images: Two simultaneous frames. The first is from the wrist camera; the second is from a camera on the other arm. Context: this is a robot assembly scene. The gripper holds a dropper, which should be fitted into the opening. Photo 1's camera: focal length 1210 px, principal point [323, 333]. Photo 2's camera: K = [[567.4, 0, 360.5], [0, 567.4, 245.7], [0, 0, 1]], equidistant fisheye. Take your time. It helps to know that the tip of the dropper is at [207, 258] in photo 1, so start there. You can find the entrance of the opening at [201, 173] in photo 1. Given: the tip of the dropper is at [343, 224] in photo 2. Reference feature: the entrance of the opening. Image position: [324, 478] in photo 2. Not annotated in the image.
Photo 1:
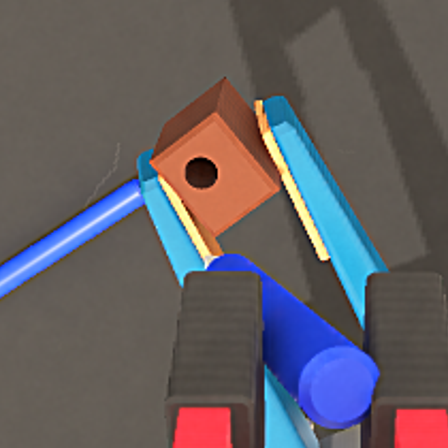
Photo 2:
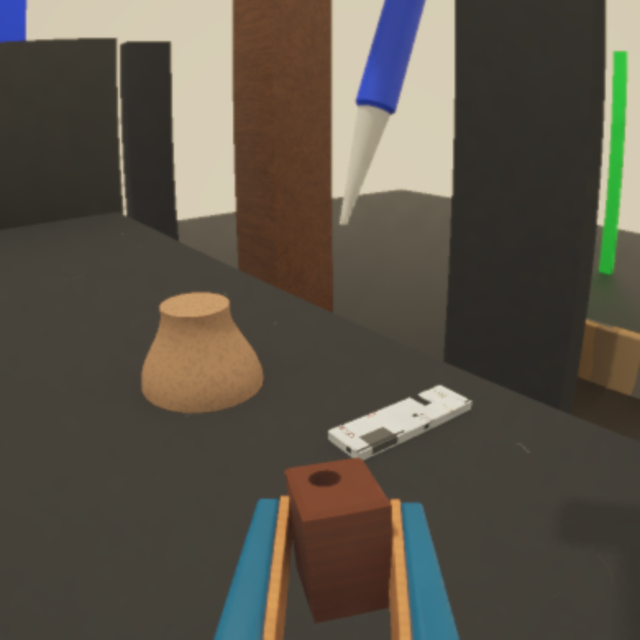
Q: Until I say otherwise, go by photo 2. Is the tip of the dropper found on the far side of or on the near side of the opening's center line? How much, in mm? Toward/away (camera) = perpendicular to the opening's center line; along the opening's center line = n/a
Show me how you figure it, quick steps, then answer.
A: Photo 2: leading end at [343, 224], opening at [324, 478]
Photo 1: leading end at [207, 258], opening at [201, 173]
Let g be the gap along the axis, d the offset away from photo 2's camera, and s the offset to the right in photo 2
s ≈ 6.7 mm
In photo 2 it looks 47.4 mm out along the axis: 0.86 g + 0.51 d - 0.02 s = 47.4
In photo 1 it looks 13.8 mm out along the axis: 0.33 g - 0.71 d - 0.63 s = 13.8
Solving: g = 55.1 mm, d = 0.2 mm
So: 0.2 mm to the far side
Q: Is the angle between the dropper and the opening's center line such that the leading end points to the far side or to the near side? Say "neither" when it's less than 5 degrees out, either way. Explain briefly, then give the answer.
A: If it were straight, the dropper would be seen about 85° from end-on
It's seen about 93° from end-on
Its back end leans 93 - 85 = 8° to the far side, so its leading end points to the near side
So: near side
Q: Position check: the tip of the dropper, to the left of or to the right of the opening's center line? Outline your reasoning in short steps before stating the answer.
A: Leading end at [343, 224], opening at [324, 478]
Gap along the axis ≈ 55.0 mm
Pushed straight in, it lands at [355, 476]
Its miss has a component of 30.8 px right
Scale that way ≈ 4.58 px/mm
Offset = 30.8 / 4.58 = 6.7 mm
So: right
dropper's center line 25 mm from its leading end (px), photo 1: [231, 281]
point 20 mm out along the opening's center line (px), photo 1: [192, 205]
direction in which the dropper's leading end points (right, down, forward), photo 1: [-0.23, -0.20, 0.95]
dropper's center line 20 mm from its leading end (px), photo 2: [369, 127]
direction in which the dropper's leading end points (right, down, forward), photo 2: [-0.26, 0.97, -0.02]
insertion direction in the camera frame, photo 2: [0.04, 0.99, 0.13]
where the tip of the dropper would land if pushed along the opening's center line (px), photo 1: [228, 159]
